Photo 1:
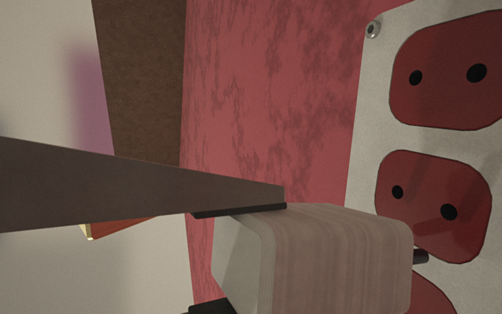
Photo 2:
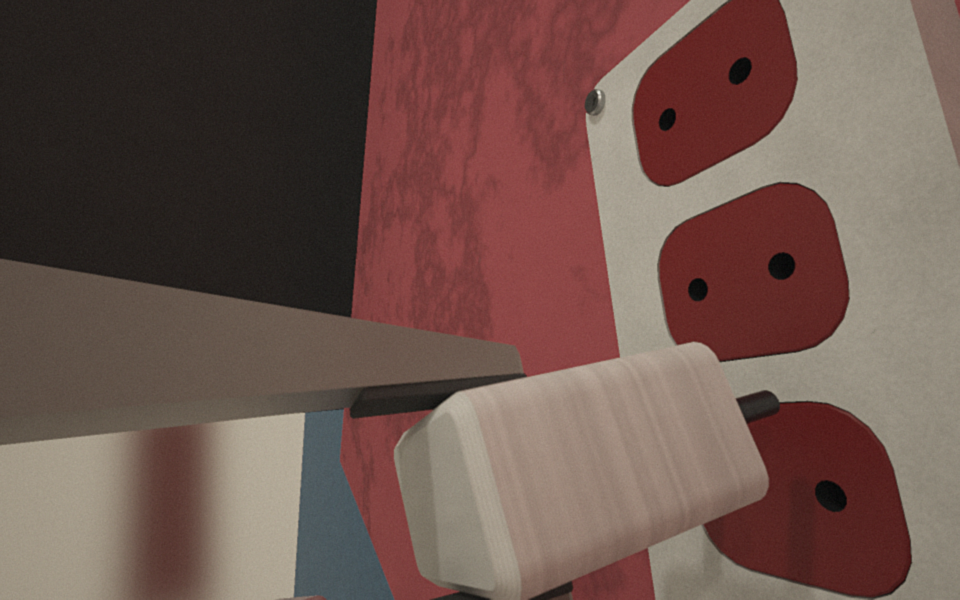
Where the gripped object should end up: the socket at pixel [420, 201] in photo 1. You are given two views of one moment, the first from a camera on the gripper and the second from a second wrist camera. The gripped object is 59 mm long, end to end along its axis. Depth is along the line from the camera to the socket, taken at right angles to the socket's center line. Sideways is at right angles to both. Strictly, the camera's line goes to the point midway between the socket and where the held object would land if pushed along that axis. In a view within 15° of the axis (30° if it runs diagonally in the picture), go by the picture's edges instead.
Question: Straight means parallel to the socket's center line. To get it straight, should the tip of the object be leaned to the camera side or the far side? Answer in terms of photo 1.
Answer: Lean it 6° to the camera side.
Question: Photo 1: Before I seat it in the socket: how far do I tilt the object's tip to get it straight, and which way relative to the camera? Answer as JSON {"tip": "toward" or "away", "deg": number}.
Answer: {"tip": "toward", "deg": 6}
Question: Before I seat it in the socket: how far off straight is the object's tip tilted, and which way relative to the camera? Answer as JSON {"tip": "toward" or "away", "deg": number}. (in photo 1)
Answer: {"tip": "away", "deg": 6}
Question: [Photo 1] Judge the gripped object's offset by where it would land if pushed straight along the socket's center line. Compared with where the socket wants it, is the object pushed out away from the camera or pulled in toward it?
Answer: Pushed out
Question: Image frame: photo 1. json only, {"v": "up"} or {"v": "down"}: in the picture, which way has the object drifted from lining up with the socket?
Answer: {"v": "down"}
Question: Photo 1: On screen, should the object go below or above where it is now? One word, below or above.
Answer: above
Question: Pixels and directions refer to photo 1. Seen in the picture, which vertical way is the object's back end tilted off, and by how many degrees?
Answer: Up, 4°
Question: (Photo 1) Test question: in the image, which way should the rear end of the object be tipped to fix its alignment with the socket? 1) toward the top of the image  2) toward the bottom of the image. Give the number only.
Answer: 2
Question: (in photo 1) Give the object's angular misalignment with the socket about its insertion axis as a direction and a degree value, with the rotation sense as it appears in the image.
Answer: anticlockwise 11 deg
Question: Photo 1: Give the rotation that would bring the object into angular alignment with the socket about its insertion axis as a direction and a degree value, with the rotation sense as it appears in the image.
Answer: clockwise 11 deg
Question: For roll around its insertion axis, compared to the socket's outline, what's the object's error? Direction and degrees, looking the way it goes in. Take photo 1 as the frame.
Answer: Counterclockwise 11°
